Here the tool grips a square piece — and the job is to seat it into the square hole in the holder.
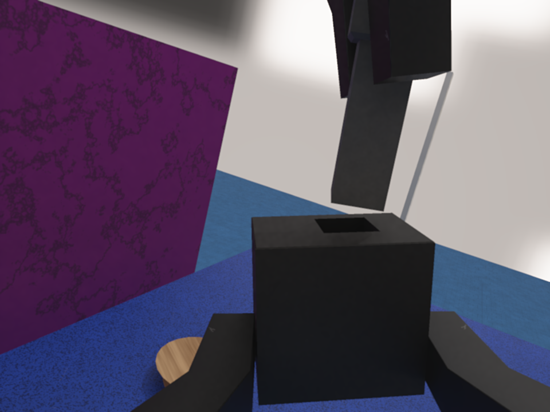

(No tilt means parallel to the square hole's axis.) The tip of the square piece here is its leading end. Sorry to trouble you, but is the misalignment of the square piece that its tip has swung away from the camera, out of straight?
Yes
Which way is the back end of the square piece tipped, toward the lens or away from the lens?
Toward the lens
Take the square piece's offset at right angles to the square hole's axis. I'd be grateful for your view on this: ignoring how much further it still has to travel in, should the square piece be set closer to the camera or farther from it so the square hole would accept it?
closer
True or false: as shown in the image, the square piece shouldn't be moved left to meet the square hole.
False
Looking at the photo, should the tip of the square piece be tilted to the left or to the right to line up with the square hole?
To the right.
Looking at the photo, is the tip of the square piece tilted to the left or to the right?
To the left.
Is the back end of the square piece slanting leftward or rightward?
It slants rightward.
